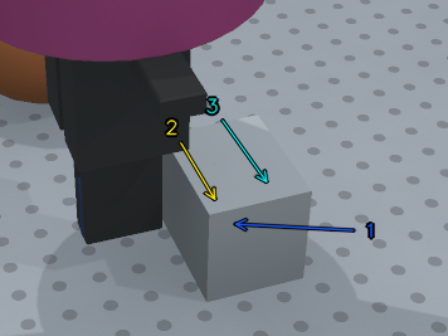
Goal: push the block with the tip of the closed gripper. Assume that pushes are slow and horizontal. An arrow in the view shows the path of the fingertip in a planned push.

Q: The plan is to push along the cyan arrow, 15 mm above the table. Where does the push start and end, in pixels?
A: From (222, 120) to (266, 181)

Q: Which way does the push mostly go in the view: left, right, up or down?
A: down

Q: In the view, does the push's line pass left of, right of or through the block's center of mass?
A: Right of it

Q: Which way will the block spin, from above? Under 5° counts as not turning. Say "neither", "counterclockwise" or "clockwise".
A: clockwise
